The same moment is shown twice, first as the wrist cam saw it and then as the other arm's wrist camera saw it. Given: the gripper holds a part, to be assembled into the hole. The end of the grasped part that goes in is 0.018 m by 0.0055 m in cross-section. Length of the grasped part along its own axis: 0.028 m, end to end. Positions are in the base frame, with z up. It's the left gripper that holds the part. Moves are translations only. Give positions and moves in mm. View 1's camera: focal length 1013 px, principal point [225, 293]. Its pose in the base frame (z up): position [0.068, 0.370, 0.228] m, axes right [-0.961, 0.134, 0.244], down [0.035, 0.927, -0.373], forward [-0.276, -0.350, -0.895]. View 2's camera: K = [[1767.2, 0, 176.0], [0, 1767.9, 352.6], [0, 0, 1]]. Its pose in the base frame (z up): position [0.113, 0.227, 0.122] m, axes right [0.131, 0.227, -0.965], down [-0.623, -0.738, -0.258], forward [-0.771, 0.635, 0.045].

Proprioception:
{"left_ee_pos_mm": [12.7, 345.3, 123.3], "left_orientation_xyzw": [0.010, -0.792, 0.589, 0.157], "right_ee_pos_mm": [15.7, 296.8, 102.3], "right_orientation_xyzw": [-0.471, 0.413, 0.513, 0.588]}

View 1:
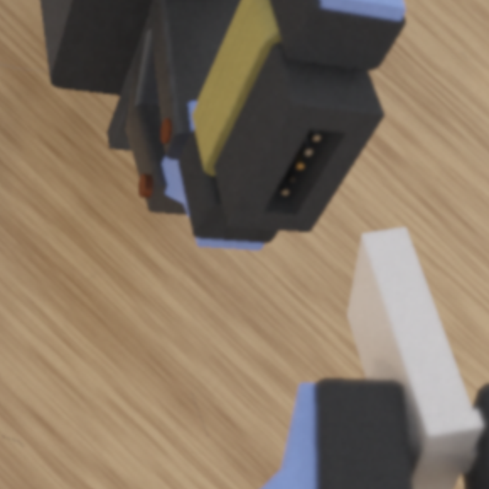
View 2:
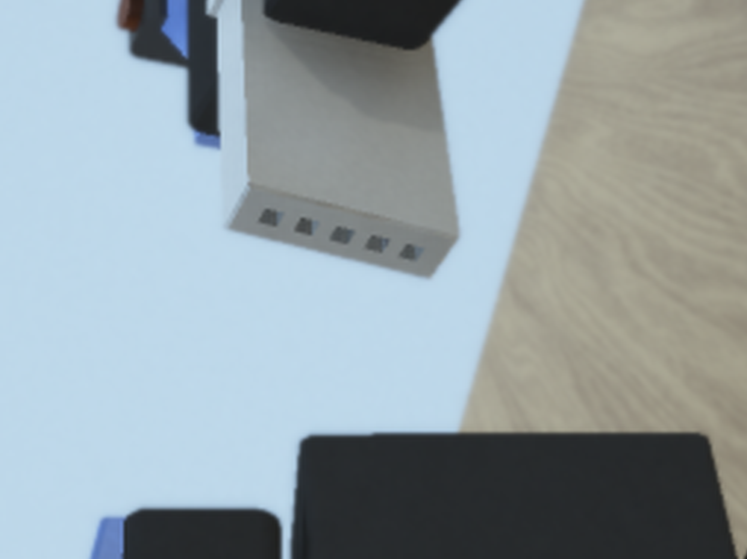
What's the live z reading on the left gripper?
123.3
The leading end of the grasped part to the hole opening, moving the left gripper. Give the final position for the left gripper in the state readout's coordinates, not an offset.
[14.0, 323.5, 109.1]
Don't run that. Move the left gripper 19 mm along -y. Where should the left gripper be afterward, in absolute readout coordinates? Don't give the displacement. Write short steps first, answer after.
Now at [12.7, 345.3, 123.3]
Move by [0.0, -19.0, 0.0]
x: 12.7 + 0.0 = 12.7
y: 345.3 - 19.0 = 326.3
z: 123.3 + 0.0 = 123.3
Answer: [12.7, 326.3, 123.3]
